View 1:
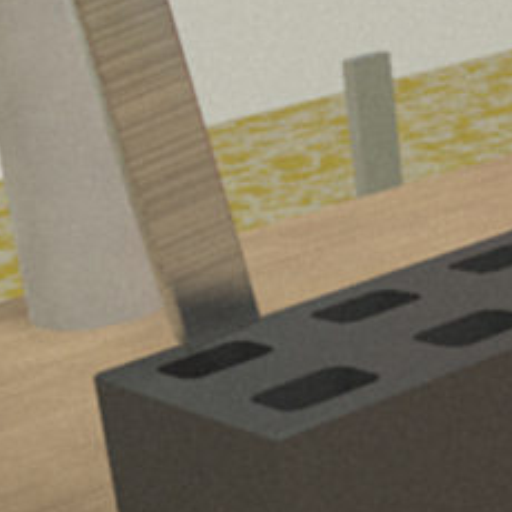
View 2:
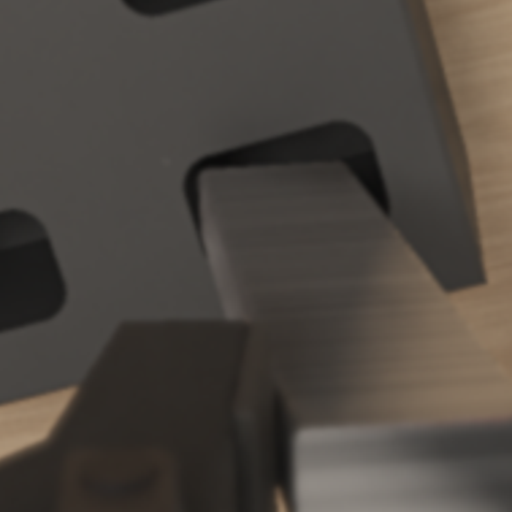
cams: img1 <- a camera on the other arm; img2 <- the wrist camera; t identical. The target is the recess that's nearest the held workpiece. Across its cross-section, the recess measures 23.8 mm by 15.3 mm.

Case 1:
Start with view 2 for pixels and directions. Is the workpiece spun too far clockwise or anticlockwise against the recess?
clockwise
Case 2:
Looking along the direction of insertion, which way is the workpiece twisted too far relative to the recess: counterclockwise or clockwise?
clockwise
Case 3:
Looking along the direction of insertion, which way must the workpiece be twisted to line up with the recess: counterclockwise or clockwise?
counterclockwise
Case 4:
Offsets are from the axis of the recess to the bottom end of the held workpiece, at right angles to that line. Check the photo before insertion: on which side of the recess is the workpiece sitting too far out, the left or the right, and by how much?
The left, 1.2 mm
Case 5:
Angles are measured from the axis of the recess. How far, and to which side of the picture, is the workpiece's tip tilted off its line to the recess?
9° to the left
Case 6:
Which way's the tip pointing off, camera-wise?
Away from the camera.
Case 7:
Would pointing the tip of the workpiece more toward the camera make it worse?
No
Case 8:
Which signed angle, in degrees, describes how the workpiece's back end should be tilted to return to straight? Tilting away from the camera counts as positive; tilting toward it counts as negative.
+7°
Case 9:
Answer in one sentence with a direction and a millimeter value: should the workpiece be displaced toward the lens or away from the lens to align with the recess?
It should be displaced 1.3 mm away from the lens.
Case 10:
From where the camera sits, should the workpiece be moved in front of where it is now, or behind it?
behind
